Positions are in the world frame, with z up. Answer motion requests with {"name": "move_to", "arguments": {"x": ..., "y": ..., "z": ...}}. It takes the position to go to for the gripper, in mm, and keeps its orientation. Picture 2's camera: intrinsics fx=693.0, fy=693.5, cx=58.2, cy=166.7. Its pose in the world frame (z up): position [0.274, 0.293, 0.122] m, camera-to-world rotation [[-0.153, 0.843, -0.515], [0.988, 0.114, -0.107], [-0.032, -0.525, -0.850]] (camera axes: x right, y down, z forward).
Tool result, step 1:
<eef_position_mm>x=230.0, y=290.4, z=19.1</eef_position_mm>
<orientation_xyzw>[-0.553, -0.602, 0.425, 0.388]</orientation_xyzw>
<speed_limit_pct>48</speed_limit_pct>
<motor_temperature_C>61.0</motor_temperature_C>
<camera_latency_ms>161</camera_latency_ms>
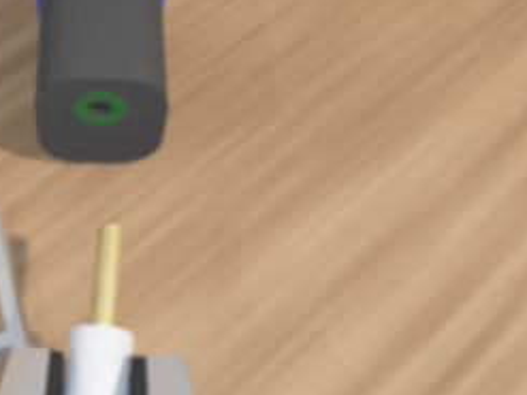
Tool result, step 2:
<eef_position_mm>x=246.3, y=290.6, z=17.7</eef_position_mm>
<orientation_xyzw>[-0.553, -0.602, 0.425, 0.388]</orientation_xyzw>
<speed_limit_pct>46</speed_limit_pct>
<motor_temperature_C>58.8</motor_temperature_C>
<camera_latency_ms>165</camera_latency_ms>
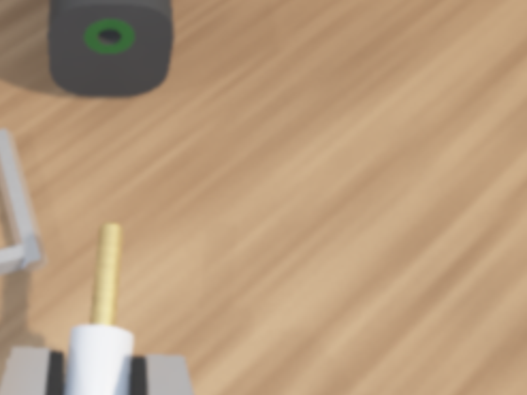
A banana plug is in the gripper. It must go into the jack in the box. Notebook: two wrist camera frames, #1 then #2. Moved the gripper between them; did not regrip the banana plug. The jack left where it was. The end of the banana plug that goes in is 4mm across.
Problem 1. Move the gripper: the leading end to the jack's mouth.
{"name": "move_to", "arguments": {"x": 205.8, "y": 285.6, "z": 17.8}}
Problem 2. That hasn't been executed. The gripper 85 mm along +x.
{"name": "move_to", "arguments": {"x": 331.3, "y": 290.6, "z": 17.7}}
